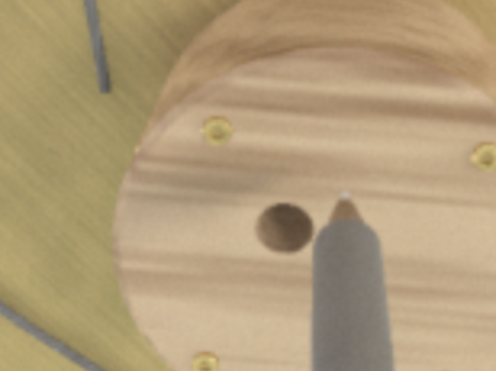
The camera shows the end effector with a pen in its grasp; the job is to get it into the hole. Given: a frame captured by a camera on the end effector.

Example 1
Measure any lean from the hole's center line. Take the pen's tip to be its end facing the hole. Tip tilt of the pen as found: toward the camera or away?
As found, the tip is tilted 4° away from the camera.

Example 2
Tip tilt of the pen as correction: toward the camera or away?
As correction, the tip should be tilted 4° toward the camera.

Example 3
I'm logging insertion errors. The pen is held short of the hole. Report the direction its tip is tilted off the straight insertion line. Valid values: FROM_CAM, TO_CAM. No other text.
FROM_CAM

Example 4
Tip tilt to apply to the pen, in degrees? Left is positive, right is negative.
-2°

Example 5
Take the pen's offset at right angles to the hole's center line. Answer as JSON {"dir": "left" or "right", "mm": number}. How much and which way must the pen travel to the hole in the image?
{"dir": "left", "mm": 10}

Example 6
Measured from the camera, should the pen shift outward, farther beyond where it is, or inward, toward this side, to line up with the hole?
Outward

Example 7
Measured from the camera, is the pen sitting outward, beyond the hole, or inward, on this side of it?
Inward
